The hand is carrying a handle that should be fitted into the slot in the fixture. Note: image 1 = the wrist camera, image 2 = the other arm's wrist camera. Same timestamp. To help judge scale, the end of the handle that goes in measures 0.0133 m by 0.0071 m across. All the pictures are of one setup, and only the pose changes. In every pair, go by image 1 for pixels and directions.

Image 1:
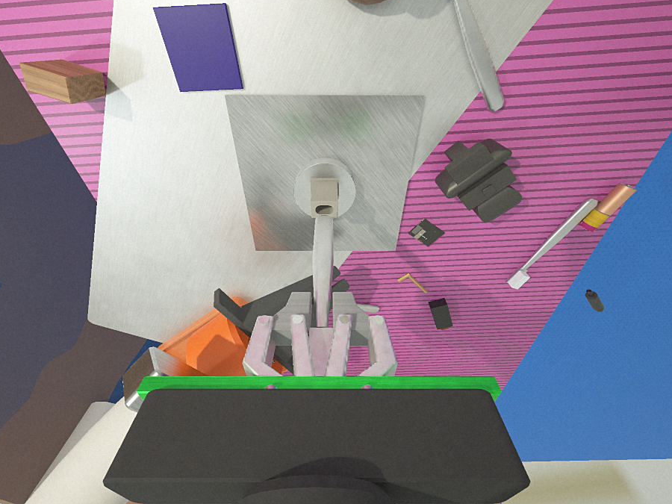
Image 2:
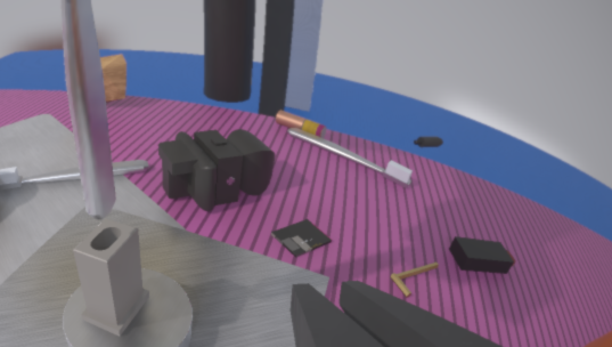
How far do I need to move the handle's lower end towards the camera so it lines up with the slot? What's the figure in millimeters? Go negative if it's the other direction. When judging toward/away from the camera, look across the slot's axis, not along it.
0.0
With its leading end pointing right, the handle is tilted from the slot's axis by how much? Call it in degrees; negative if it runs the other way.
0.0
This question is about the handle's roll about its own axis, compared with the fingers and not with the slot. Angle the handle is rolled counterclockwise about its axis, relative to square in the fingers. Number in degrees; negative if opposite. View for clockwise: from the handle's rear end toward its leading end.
0.0
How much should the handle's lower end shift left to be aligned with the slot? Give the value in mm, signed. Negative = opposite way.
0.0
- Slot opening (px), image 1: (324, 209)

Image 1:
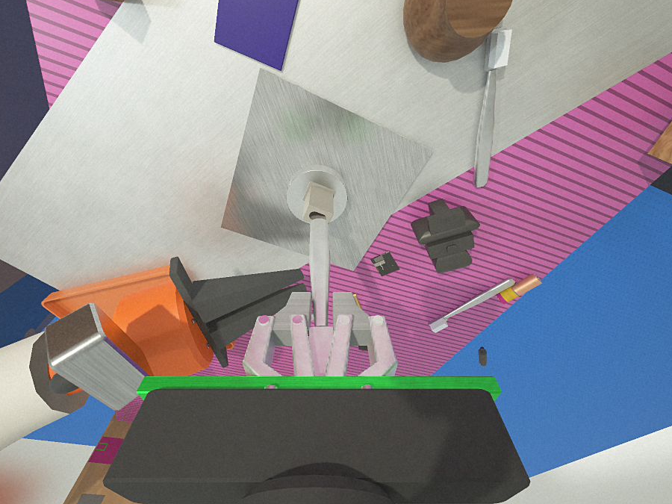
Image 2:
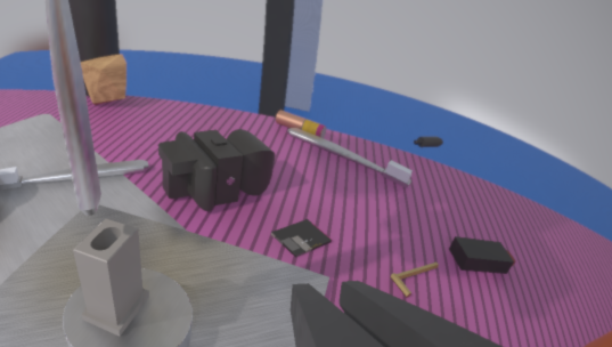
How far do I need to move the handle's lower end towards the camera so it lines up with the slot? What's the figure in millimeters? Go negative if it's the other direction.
-4.4
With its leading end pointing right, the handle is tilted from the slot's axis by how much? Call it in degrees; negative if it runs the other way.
-2.1
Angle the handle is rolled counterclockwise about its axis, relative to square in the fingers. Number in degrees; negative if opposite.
0.0
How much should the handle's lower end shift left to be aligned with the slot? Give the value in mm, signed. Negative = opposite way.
1.2
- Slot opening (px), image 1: (317, 217)

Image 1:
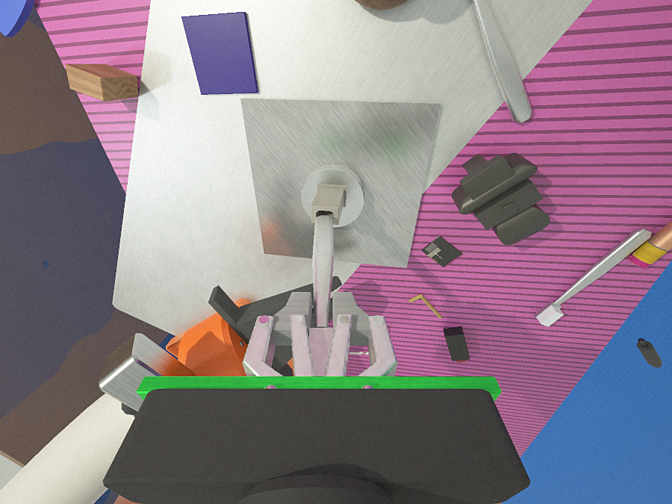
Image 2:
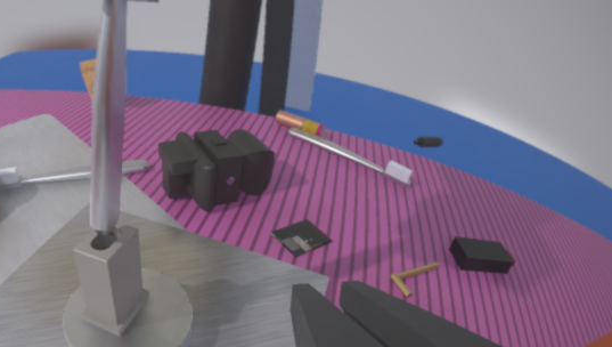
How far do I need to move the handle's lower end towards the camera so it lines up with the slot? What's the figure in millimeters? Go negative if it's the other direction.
-0.1
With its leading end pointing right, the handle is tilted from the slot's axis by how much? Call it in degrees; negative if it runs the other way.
-9.5
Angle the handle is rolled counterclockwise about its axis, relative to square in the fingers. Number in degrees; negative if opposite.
0.0
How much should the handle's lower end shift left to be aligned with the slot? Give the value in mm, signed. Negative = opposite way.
0.0
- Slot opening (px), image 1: (324, 215)
